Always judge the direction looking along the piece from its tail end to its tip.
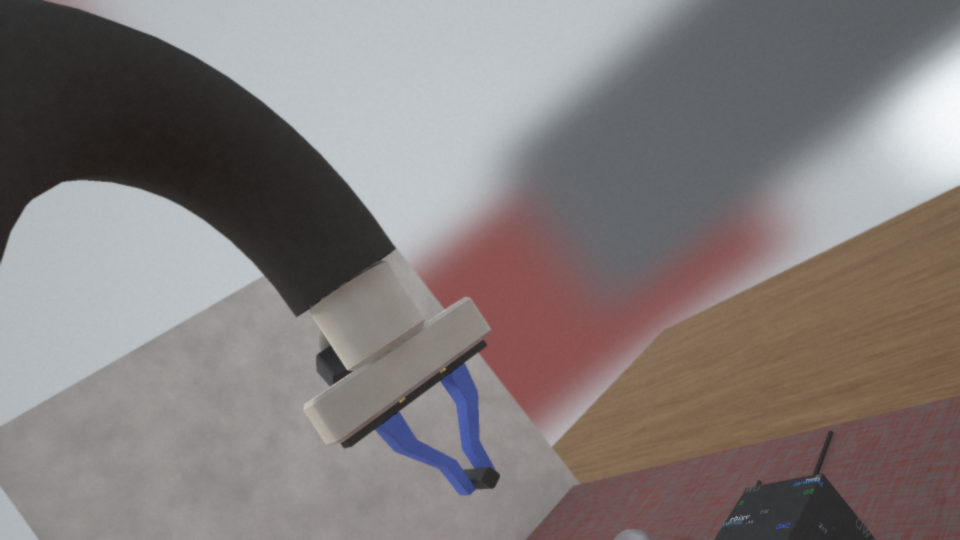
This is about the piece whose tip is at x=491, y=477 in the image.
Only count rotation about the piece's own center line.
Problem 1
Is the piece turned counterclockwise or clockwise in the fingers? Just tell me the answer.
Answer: Clockwise
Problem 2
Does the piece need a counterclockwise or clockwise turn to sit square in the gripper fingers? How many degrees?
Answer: 22° counterclockwise
